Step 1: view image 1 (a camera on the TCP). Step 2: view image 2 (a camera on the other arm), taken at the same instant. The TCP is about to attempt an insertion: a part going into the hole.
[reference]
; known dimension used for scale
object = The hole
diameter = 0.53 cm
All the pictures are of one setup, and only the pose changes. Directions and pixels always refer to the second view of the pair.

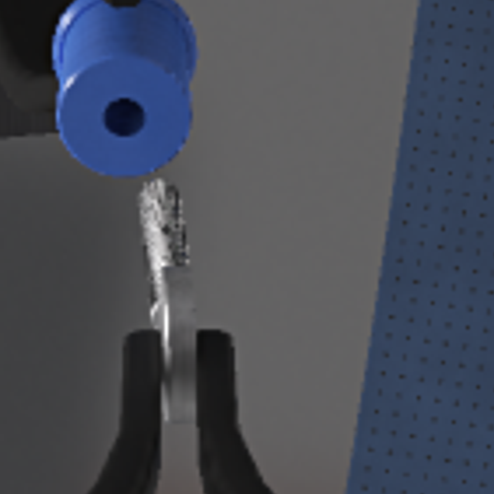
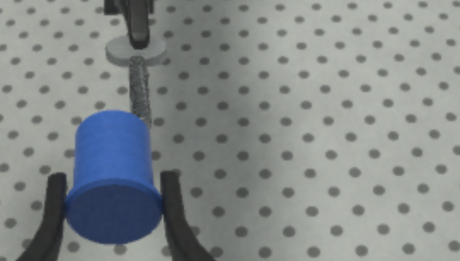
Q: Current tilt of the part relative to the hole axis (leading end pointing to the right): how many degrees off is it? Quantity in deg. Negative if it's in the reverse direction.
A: 0

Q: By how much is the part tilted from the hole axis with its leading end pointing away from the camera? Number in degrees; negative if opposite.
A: -2

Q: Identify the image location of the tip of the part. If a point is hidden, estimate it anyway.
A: (141, 126)

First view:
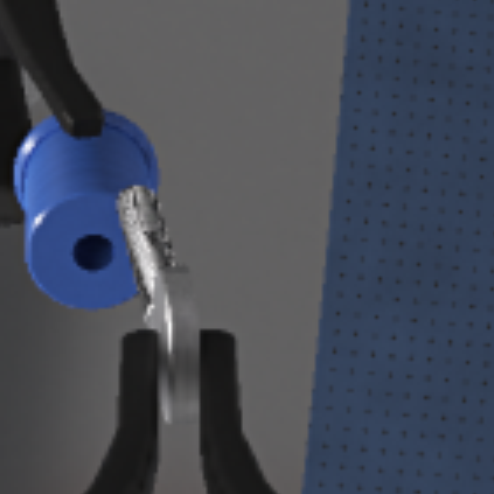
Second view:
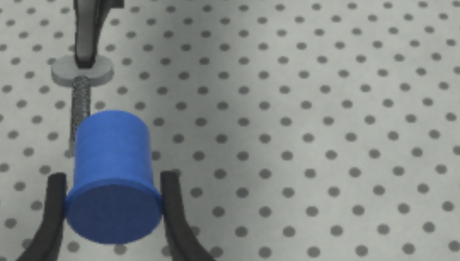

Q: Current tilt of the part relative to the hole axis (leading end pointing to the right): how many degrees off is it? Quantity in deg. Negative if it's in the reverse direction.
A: 0

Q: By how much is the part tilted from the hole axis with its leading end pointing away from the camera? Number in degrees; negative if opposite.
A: -3

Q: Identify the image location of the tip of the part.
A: (79, 149)

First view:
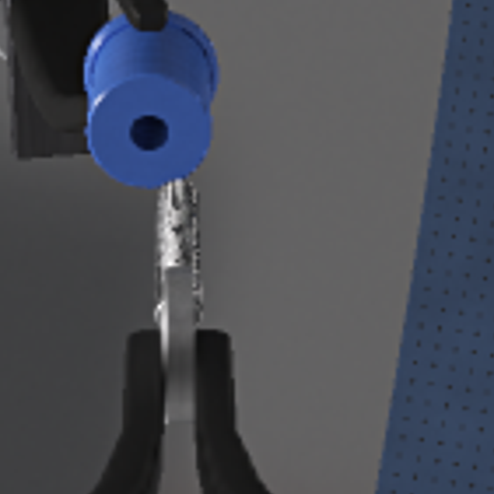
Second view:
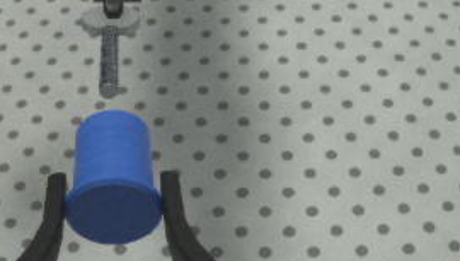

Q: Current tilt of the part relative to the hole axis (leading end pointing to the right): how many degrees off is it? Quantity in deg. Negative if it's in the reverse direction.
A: -1

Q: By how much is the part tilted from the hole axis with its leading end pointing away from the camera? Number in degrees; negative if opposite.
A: 0

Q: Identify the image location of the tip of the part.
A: (108, 92)

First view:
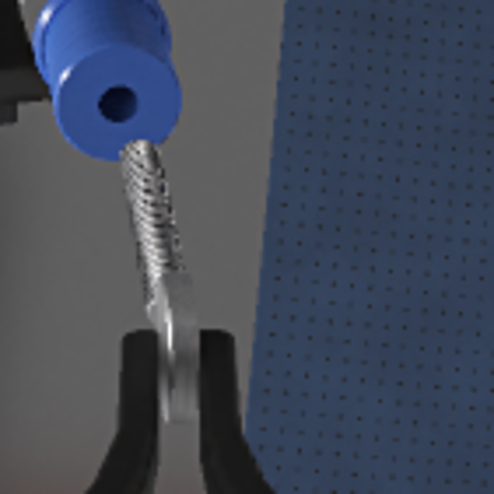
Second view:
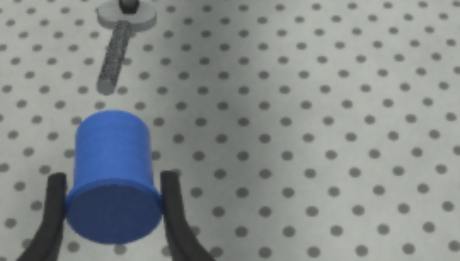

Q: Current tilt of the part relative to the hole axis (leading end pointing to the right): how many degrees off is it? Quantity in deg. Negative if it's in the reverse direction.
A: -11

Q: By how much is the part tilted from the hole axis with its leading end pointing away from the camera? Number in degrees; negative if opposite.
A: 1

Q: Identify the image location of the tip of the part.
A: (105, 88)

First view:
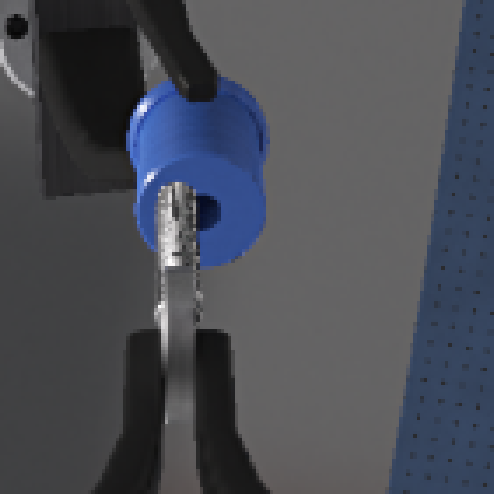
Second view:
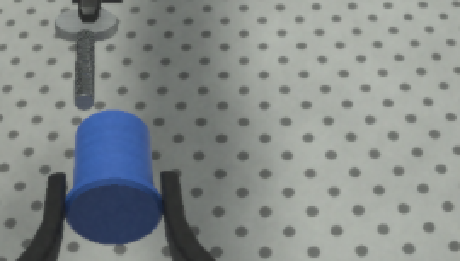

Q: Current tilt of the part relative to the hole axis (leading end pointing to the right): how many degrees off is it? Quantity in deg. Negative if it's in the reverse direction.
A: 0

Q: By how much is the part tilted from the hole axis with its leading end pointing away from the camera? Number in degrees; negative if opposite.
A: 0

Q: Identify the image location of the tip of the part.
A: (84, 103)

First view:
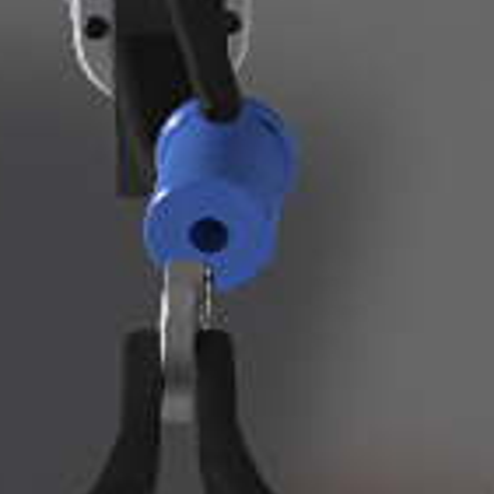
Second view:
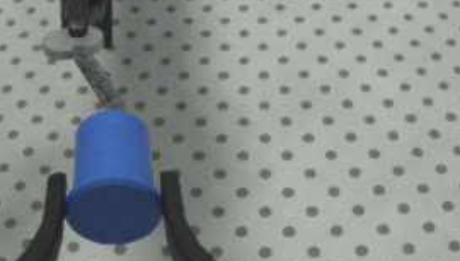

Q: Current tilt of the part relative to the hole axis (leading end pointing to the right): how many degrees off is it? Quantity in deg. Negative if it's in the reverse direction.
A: 20

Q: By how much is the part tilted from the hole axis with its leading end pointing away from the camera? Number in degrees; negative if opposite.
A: -4

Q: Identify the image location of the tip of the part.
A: (117, 109)
